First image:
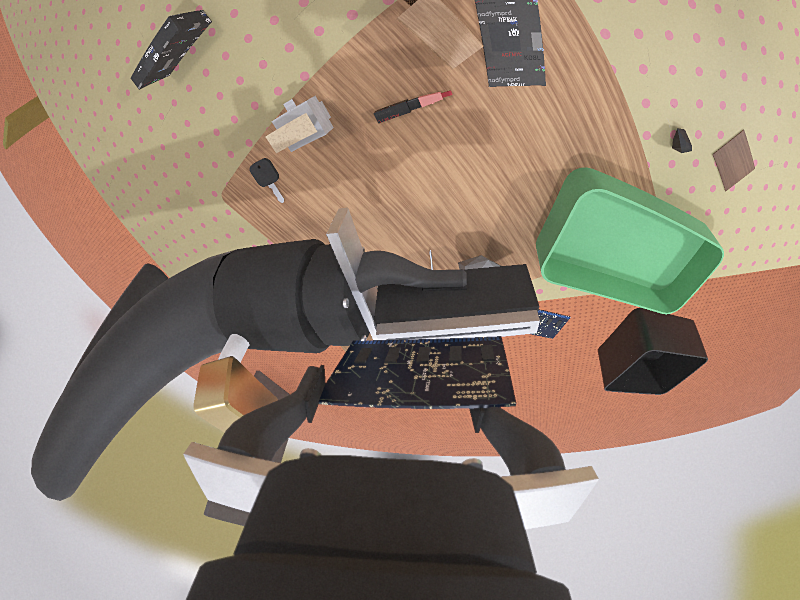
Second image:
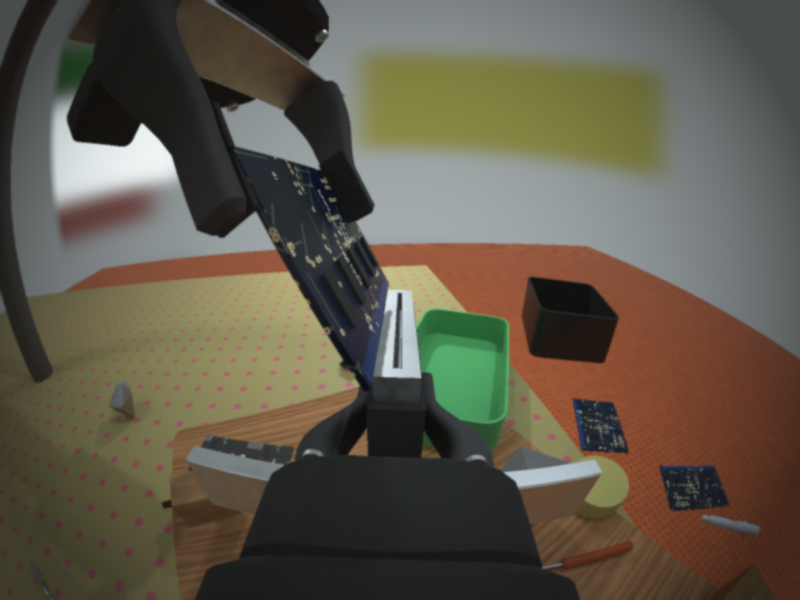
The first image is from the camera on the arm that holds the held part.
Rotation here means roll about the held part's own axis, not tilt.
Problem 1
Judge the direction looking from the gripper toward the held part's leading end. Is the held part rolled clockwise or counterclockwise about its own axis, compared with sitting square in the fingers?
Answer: Counterclockwise
